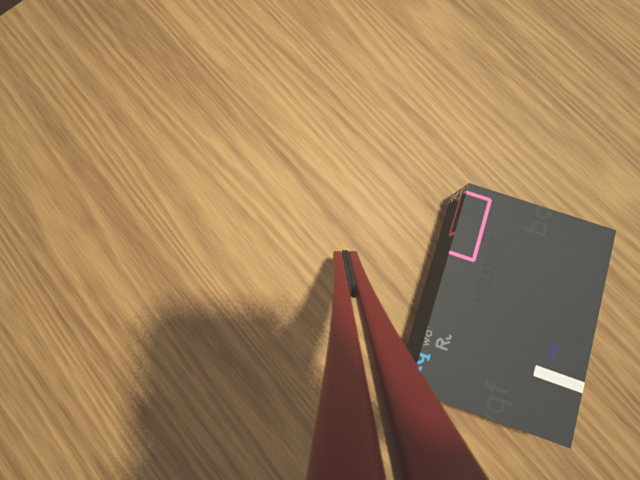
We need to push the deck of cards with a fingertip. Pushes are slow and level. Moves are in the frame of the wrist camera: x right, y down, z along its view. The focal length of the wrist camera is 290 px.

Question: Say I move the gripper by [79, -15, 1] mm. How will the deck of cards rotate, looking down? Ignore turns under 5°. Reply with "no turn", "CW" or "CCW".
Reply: CW

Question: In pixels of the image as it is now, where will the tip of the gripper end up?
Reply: [513, 224]
